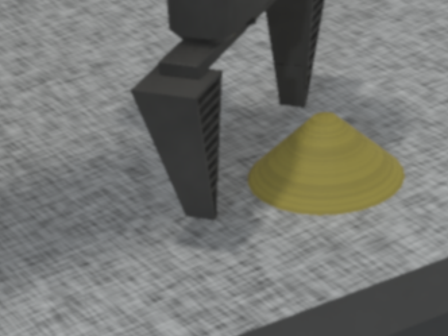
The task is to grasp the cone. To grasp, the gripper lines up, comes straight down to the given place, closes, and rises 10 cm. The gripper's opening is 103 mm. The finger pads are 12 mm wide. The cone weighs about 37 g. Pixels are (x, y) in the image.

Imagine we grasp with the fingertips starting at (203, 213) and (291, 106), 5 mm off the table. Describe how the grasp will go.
A finger catches its edge, and pushes it aside.
